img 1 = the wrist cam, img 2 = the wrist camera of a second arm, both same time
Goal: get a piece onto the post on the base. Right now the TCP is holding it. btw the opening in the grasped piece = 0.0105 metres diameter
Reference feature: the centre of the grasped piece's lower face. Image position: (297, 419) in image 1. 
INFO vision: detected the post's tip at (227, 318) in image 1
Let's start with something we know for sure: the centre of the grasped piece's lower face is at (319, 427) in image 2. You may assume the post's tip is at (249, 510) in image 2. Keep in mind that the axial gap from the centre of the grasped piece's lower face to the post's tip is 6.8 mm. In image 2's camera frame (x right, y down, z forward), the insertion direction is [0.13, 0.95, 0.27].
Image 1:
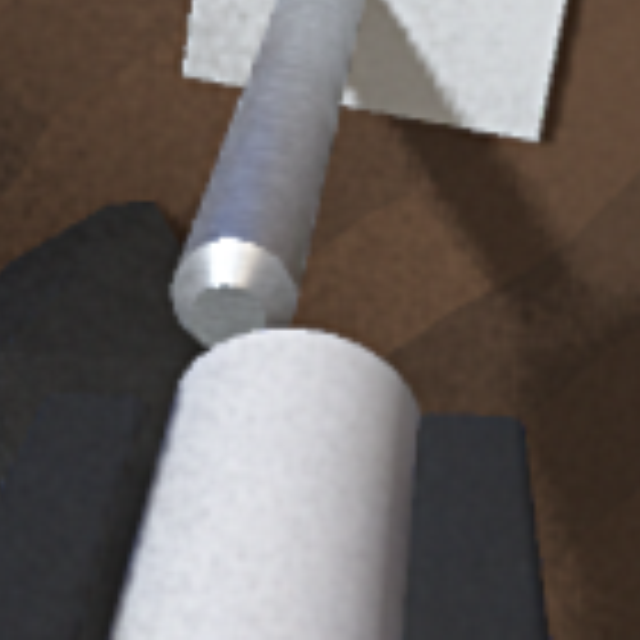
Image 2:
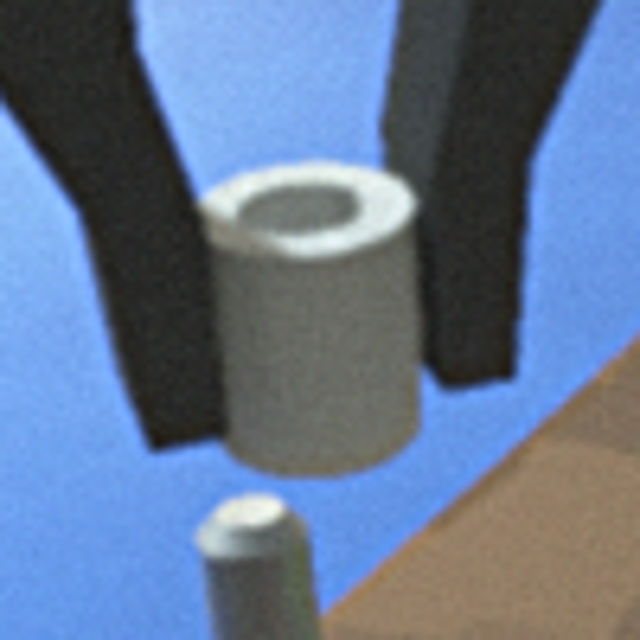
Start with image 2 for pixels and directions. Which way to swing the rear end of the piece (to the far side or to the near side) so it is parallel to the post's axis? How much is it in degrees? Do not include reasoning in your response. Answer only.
far side, 8 degrees
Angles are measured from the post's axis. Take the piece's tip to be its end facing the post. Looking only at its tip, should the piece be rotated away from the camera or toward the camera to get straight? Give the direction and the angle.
Toward the camera, 8°
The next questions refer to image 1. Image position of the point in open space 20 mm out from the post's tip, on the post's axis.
(142, 606)
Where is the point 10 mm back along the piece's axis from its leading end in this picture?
(269, 589)
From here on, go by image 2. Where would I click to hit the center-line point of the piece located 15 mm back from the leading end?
(306, 267)
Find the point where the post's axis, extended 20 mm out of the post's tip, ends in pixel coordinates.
(219, 290)
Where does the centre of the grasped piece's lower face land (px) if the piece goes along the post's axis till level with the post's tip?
(328, 500)
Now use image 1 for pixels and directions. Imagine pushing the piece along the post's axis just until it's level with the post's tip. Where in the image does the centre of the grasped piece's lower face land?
(314, 337)
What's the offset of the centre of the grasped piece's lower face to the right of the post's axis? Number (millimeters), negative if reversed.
7
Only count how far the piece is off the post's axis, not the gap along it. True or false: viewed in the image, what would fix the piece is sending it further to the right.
False
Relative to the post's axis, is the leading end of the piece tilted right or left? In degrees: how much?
left, 2 degrees
